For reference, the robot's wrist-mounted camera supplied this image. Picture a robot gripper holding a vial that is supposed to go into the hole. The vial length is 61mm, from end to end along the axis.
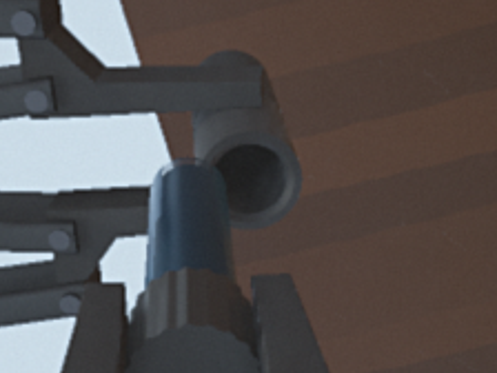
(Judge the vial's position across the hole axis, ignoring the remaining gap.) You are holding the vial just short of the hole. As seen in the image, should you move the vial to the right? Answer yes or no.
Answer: Yes
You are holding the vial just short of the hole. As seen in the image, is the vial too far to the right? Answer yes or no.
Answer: No
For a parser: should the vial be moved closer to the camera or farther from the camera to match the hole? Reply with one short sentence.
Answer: It should be moved farther from the camera.
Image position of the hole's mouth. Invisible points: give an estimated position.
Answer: (249,181)
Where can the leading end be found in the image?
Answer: (188,190)
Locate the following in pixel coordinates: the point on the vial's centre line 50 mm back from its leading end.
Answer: (192,338)
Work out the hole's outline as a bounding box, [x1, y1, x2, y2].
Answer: [212, 146, 287, 216]
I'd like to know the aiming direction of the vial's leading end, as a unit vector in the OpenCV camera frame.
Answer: [-0.03, -0.41, 0.91]
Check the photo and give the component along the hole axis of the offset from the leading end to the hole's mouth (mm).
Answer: 12.2 mm
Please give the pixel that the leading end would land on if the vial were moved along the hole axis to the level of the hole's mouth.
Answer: (187,165)
